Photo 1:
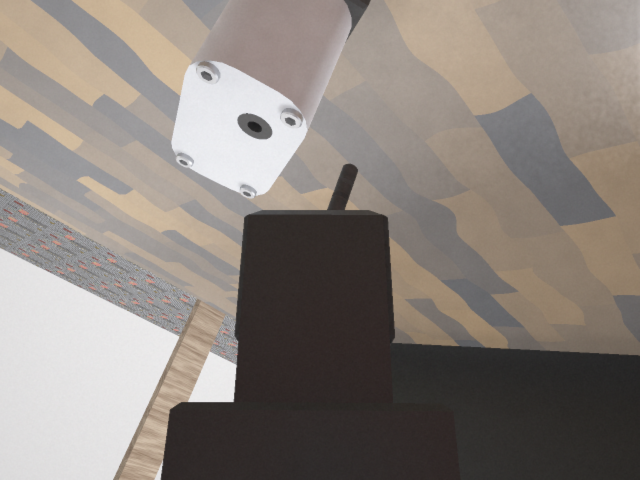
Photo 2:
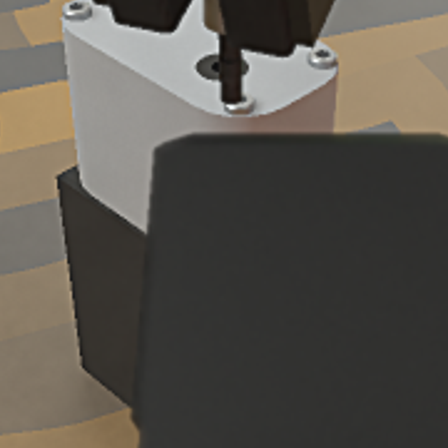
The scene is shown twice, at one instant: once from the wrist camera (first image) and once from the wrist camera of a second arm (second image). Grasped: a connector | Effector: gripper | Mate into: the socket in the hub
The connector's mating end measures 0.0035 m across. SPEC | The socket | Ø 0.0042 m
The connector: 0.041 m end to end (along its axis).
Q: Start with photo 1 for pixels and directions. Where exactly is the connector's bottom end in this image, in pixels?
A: [351, 167]
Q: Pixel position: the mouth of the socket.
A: [254, 126]
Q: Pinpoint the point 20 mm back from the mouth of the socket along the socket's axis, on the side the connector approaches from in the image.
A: [225, 186]
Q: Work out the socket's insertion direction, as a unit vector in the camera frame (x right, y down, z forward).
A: [0.31, -0.85, 0.43]
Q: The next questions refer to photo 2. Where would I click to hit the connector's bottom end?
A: [231, 101]
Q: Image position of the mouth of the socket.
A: [222, 67]
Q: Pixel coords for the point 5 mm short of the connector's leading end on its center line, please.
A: [230, 73]
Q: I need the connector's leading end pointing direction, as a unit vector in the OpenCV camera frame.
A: [-0.04, 0.78, 0.63]
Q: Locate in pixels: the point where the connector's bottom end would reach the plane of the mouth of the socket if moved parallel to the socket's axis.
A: [231, 175]
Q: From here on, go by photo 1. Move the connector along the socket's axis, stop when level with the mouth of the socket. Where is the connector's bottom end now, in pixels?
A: [369, 117]
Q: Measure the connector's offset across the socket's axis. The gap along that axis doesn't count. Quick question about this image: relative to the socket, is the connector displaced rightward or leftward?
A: It's displaced rightward.
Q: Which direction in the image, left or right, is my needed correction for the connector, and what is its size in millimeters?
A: Left, 24.8 mm
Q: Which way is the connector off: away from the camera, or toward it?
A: toward
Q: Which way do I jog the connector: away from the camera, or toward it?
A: away
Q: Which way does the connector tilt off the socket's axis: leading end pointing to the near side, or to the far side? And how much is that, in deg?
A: near side, 1 degree
